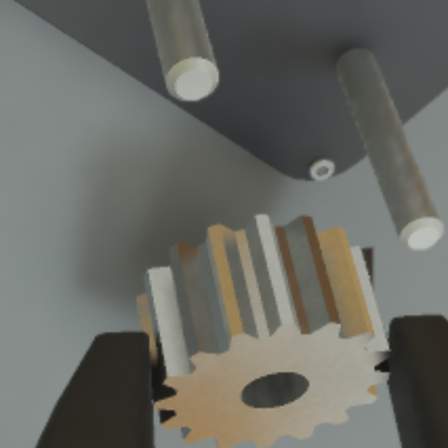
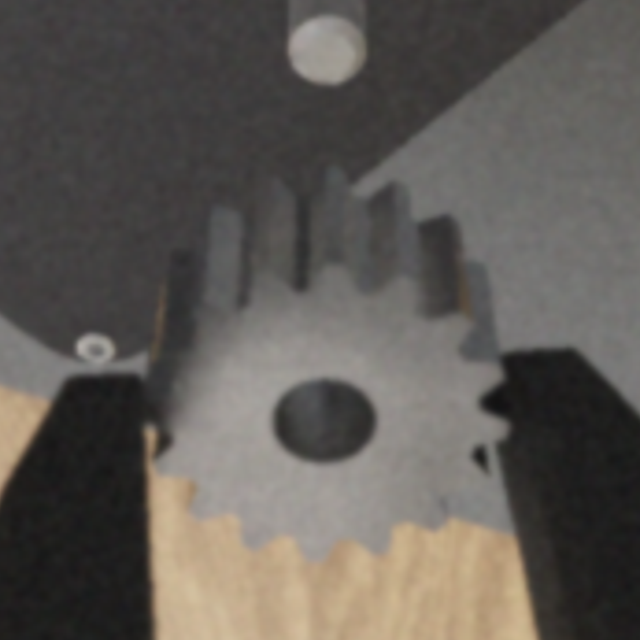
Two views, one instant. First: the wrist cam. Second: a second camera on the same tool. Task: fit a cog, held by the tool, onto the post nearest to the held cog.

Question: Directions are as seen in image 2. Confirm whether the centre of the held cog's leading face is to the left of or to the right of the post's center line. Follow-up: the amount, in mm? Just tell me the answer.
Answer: 0 mm
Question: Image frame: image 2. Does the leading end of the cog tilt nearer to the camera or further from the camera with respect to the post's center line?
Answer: Further
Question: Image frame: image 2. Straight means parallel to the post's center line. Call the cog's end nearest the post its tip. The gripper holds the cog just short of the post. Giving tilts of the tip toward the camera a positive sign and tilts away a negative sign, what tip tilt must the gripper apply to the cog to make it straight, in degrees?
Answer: +7°
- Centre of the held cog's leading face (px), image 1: (250, 287)
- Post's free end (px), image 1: (193, 85)
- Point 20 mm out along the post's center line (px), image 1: (224, 202)
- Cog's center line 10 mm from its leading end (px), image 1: (270, 370)
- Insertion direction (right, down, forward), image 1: [-0.18, -0.77, 0.61]
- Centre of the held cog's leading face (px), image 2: (323, 317)
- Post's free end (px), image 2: (327, 56)
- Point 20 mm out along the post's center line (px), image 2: (328, 202)
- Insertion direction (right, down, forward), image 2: [0.03, -0.68, 0.73]
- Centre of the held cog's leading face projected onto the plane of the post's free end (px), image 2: (323, 61)
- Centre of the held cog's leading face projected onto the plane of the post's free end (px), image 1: (196, 81)
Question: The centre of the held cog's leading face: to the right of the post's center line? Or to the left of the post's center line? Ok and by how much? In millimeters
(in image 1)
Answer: 0 mm
